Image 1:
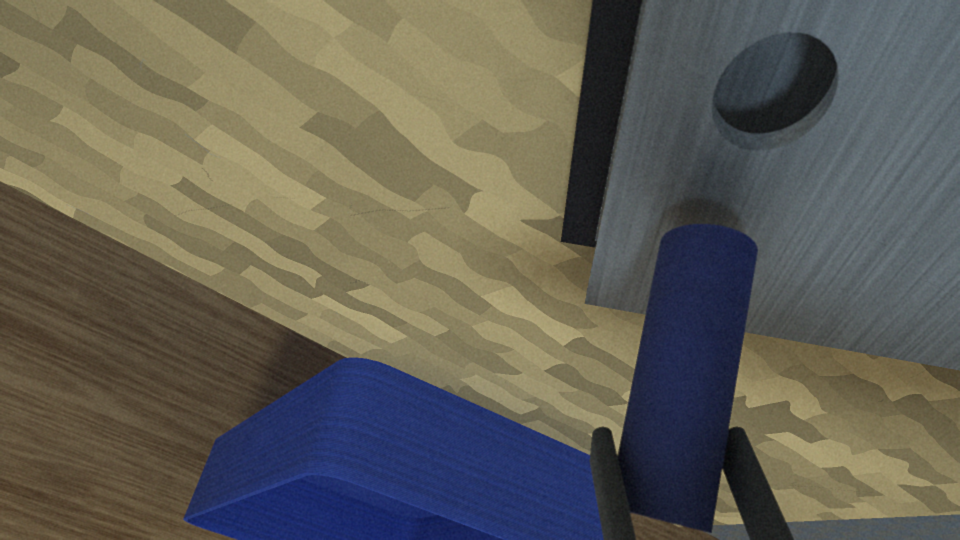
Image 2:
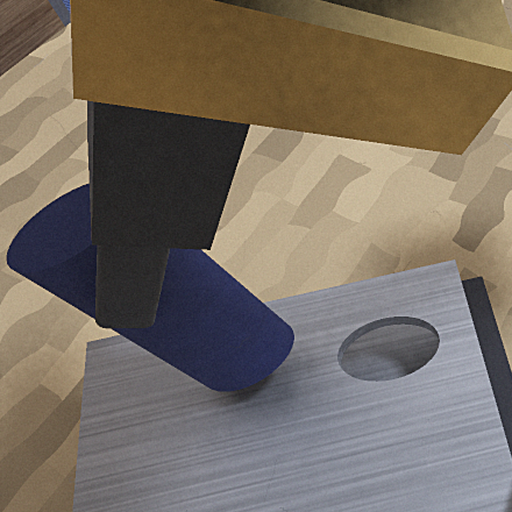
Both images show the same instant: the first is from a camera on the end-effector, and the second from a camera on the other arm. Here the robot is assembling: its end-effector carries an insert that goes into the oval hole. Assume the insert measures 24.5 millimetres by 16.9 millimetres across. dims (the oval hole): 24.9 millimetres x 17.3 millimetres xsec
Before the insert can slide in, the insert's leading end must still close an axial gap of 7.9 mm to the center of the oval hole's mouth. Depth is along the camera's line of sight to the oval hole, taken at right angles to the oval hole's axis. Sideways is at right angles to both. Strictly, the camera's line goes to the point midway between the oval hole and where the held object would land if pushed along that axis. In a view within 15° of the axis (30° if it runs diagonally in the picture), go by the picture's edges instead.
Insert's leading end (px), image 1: [707, 248]
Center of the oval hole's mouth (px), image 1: [772, 96]
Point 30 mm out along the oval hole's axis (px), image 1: [768, 259]
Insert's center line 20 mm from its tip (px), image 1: [688, 354]
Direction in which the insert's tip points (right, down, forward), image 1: [0.24, -0.94, 0.26]
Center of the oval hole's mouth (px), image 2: [388, 347]
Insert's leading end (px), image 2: [247, 354]
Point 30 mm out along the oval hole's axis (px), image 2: [364, 274]
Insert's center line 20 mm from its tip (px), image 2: [186, 311]
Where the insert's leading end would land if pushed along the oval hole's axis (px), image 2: [258, 370]
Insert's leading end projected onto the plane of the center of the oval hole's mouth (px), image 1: [709, 214]
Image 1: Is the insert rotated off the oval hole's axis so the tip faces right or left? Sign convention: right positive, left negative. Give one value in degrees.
6
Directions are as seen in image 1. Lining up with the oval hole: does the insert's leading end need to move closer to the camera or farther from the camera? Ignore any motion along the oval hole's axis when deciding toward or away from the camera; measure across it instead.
Closer
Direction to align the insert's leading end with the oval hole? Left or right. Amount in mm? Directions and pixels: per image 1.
9.0 mm right
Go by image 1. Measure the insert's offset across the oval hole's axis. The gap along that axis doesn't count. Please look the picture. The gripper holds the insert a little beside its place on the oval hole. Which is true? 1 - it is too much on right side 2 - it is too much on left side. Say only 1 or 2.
2
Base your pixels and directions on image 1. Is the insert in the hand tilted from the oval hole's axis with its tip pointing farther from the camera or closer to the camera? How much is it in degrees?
14° closer
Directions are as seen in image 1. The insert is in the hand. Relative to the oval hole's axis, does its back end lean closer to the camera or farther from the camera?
Farther
